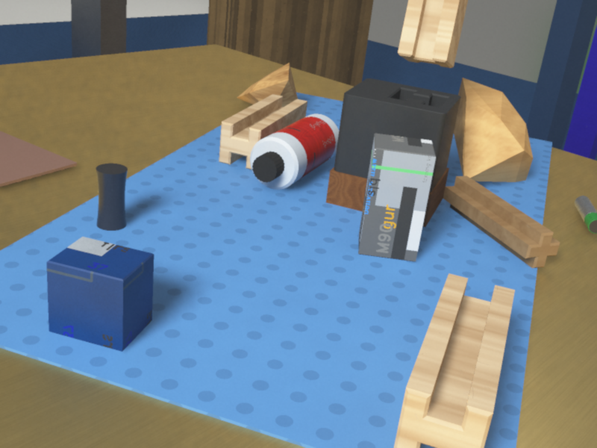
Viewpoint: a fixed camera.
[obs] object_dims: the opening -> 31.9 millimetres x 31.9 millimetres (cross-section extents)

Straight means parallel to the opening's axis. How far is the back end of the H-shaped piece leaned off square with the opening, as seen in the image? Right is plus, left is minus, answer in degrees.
1.9°

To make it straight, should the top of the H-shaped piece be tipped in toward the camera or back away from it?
It should be tipped 16.4 degrees in toward the camera.

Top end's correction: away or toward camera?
toward

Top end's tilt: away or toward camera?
away
